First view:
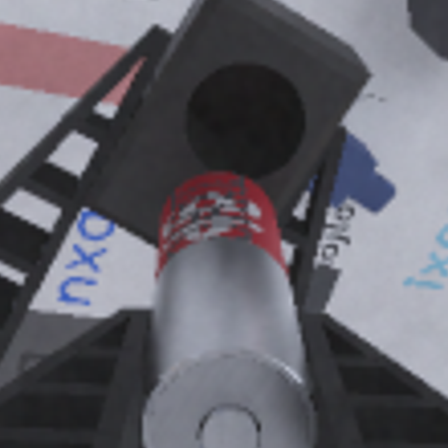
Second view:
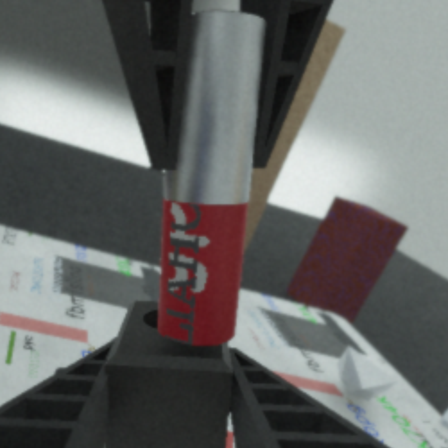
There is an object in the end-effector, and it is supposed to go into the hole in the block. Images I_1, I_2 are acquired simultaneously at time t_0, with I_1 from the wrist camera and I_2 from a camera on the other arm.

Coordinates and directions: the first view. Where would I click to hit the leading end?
(218, 226)
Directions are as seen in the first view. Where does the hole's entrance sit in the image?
(245, 122)
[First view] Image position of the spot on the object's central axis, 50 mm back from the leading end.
(225, 366)
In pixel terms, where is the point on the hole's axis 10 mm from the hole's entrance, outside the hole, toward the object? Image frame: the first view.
(247, 138)
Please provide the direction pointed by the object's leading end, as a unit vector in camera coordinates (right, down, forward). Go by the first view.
[0.03, -0.30, 0.95]
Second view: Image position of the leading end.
(196, 331)
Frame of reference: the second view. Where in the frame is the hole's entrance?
(177, 319)
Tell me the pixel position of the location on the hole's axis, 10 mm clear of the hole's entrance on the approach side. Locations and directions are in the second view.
(179, 283)
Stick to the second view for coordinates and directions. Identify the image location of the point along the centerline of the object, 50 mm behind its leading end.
(212, 104)
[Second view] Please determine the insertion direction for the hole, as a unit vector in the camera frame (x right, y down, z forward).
[-0.02, 0.95, 0.32]
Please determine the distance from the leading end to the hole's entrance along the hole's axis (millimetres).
3.1 mm
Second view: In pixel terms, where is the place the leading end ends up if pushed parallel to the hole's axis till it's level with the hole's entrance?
(195, 343)
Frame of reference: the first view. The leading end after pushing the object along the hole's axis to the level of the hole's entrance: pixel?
(217, 220)
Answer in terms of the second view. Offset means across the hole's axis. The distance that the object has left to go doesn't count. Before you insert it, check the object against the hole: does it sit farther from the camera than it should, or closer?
Closer
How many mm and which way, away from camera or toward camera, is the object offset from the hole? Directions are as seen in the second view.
15.9 mm toward the camera.
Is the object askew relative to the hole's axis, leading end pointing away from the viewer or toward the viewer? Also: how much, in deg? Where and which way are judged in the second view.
0°
